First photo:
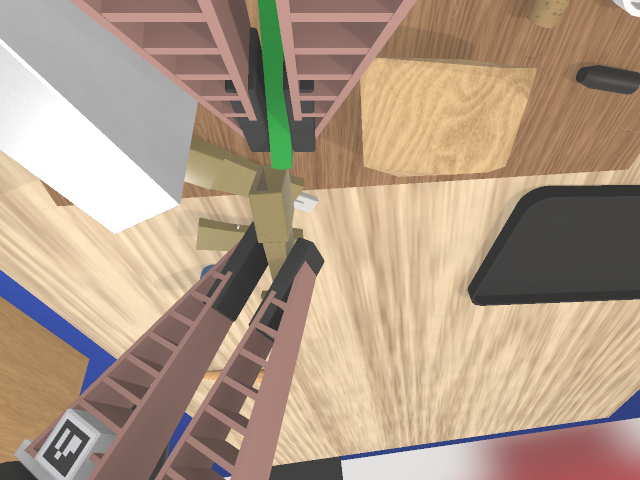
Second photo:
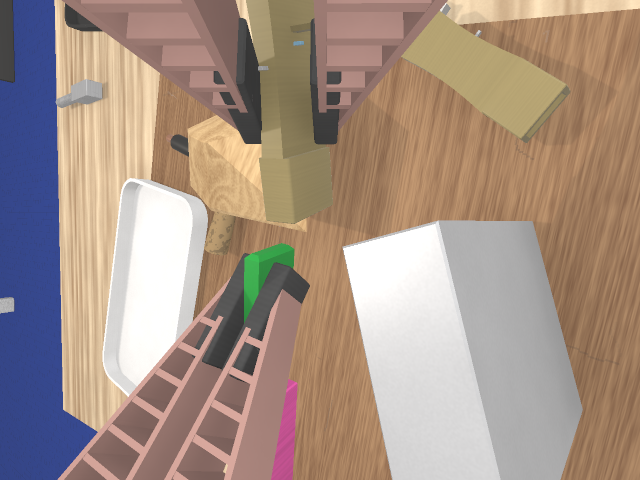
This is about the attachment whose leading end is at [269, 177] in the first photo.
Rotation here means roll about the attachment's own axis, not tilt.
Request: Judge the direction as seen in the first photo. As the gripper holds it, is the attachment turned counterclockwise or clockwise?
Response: counterclockwise
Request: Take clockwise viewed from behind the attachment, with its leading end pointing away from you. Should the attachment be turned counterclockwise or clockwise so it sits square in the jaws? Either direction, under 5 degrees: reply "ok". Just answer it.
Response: counterclockwise
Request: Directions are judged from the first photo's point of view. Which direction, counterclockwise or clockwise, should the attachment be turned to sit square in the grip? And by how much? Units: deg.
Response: clockwise, 30.7 degrees
